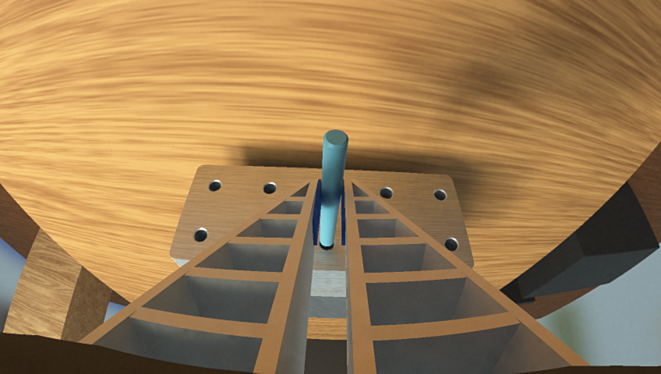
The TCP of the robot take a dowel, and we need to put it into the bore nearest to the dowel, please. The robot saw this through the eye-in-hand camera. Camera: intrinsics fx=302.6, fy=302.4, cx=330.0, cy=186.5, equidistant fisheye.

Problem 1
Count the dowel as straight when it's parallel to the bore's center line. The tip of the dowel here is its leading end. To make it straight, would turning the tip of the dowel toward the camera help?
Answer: Yes
